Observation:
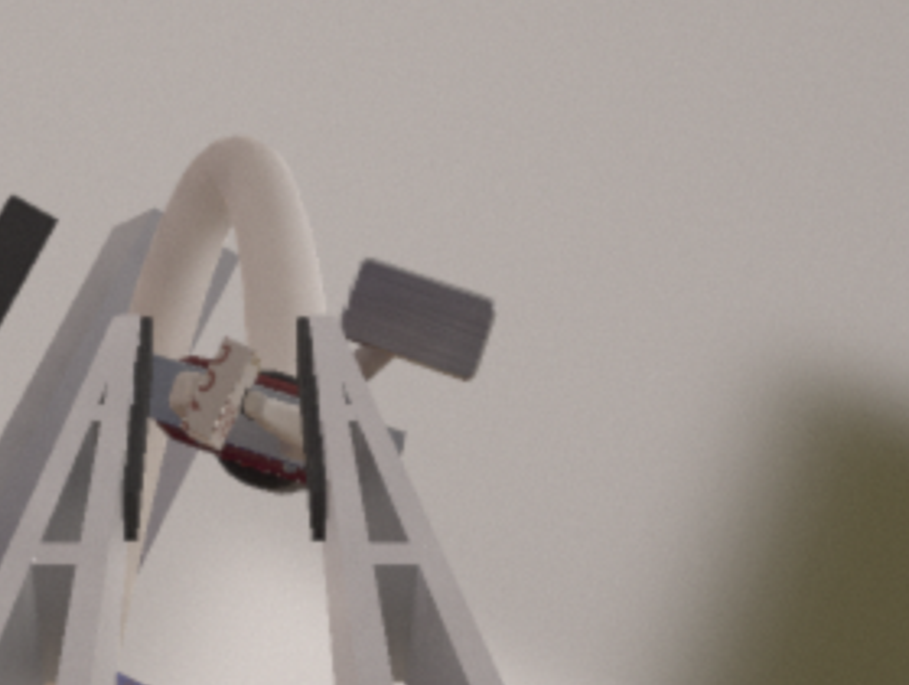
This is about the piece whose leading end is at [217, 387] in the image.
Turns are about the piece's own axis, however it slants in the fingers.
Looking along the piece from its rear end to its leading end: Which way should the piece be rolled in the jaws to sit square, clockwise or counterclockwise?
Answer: clockwise
